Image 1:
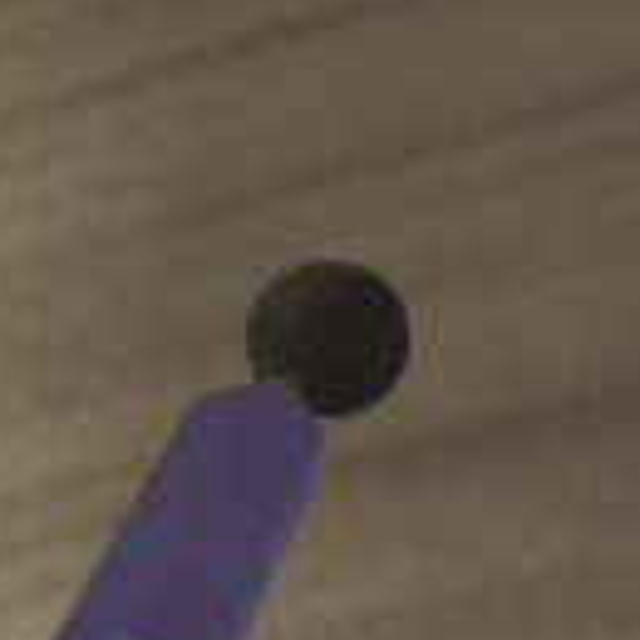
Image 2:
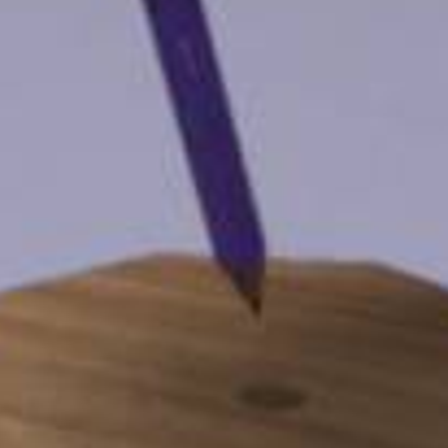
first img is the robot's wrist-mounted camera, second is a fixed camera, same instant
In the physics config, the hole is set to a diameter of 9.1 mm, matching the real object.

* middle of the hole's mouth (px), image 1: (325, 339)
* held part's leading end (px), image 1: (285, 382)
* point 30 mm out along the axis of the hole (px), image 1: (232, 313)
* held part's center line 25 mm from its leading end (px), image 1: (190, 565)
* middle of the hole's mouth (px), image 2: (270, 396)
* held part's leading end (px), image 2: (257, 314)
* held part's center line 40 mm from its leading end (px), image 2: (182, 37)
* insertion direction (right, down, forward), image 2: [-0.03, 0.95, 0.30]
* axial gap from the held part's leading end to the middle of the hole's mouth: 11.7 mm
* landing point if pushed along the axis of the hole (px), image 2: (254, 401)
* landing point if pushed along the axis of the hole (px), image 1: (318, 387)
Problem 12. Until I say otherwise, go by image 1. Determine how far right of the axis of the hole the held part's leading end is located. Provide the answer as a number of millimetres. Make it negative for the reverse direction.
-0.4
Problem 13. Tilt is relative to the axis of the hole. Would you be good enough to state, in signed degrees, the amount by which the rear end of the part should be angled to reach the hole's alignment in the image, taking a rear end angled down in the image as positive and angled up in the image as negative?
-21°
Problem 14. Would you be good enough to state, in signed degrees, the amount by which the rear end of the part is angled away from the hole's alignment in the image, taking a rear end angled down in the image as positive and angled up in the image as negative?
+21°
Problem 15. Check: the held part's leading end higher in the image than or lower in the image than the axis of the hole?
lower
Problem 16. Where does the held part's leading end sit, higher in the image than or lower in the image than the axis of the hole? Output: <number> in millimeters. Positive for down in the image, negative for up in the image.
2.8
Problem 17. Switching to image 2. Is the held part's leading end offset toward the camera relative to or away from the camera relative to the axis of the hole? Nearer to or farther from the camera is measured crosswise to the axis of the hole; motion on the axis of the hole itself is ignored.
toward
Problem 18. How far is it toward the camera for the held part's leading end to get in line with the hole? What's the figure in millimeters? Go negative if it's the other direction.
-1.9
